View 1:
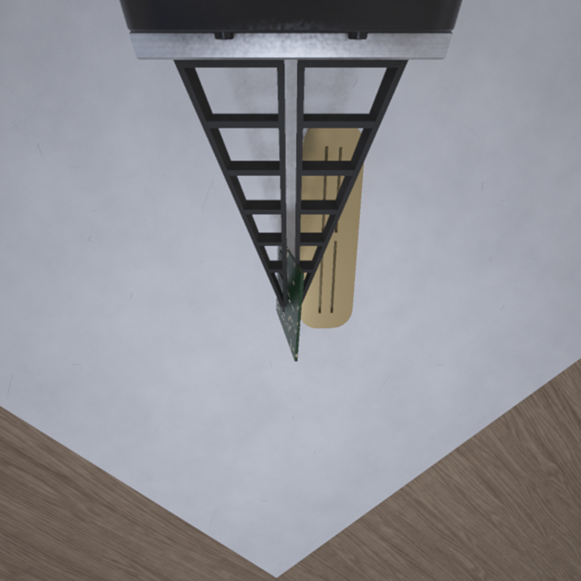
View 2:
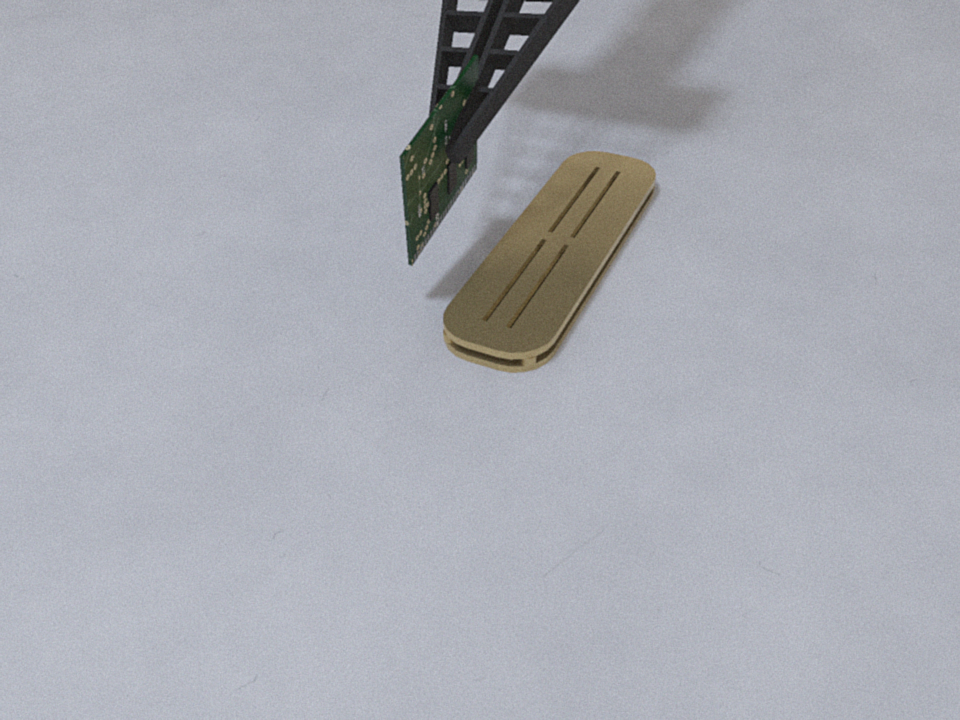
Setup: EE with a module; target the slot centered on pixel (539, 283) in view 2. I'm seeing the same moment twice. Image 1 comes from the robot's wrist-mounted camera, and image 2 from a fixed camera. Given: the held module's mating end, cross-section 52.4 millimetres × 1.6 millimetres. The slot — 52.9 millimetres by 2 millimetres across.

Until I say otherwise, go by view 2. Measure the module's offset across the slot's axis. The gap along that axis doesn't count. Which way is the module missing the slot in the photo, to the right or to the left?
It's missing it to the left.
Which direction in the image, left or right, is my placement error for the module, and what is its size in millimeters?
Left, 33.5 mm
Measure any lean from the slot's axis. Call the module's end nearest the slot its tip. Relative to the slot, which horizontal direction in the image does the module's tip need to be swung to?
Right
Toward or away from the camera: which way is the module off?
Away from the camera
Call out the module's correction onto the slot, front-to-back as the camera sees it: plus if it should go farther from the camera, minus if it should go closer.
-23.4 mm
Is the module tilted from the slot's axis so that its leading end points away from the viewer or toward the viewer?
away
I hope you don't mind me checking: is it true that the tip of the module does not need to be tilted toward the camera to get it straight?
No
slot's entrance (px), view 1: (333, 278)
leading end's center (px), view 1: (277, 275)
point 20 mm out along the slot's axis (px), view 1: (341, 286)
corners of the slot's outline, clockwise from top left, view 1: (334, 241), (337, 241), (332, 312), (330, 312)
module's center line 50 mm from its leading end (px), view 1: (298, 319)
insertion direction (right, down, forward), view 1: [-0.10, -0.29, 0.95]
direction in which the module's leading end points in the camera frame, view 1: [-0.24, -0.48, 0.84]
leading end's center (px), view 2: (444, 215)
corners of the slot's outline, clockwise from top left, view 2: (564, 244), (569, 245), (511, 328), (505, 326)
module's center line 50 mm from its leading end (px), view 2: (440, 107)
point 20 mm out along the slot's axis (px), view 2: (540, 236)
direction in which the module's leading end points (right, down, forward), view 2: [-0.01, 0.55, 0.83]
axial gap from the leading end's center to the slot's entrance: 14.4 mm
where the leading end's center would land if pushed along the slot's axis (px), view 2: (446, 248)
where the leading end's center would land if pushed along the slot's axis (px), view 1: (276, 270)
